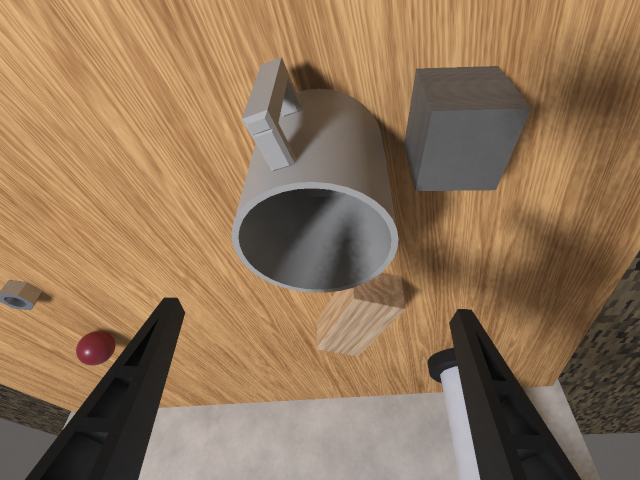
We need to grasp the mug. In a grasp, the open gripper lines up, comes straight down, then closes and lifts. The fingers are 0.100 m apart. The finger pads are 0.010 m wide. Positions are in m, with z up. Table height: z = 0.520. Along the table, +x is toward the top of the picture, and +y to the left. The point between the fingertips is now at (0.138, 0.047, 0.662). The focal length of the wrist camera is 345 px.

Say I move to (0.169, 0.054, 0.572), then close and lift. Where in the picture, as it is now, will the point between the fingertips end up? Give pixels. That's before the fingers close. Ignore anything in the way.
(309, 110)

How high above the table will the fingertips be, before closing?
0.052 m

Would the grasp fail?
No

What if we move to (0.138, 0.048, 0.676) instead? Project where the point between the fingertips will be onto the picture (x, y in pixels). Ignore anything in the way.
(312, 347)

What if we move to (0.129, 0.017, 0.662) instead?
(395, 325)

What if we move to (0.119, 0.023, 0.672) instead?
(379, 363)

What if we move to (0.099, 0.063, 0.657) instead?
(282, 344)

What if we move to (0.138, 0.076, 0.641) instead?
(247, 265)

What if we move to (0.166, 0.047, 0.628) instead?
(320, 193)

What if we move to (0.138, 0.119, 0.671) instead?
(113, 327)

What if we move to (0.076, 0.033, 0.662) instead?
(345, 375)
